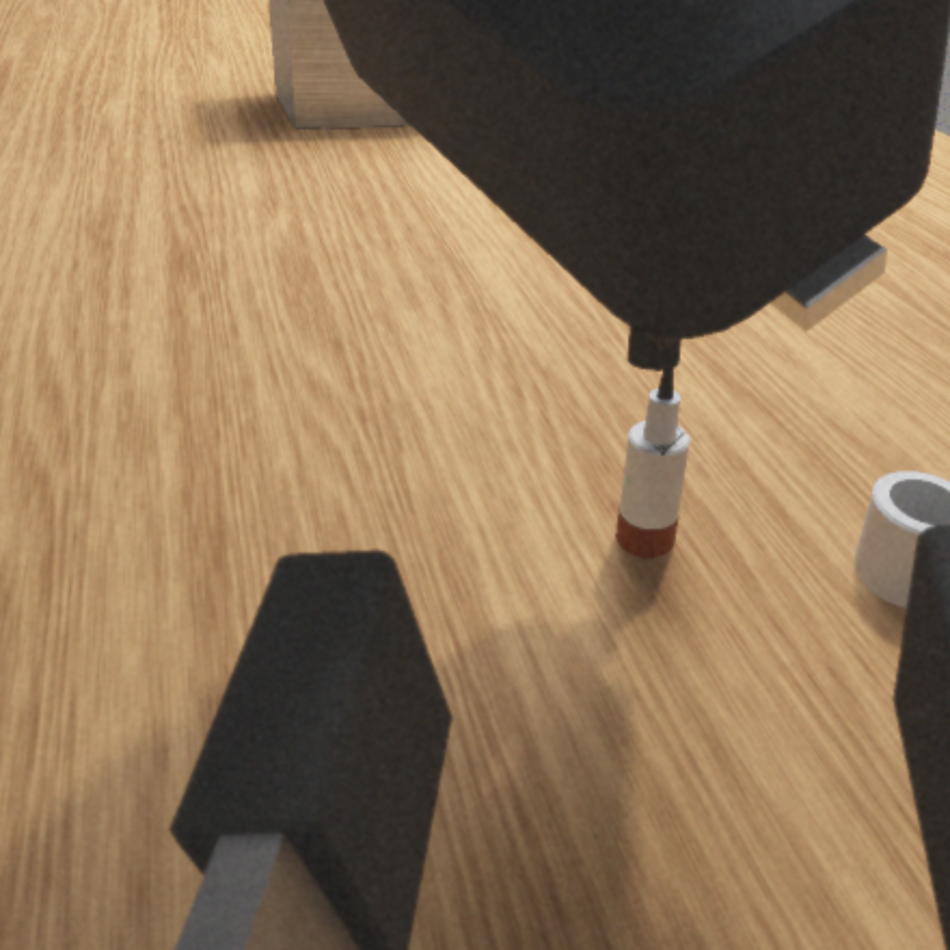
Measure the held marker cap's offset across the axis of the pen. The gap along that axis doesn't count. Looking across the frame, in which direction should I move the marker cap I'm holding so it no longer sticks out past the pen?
To the right.
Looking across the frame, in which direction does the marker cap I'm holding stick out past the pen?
To the left.
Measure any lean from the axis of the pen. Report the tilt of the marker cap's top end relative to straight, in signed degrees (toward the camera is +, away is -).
-11°
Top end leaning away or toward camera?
away
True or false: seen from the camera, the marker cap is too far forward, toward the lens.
True
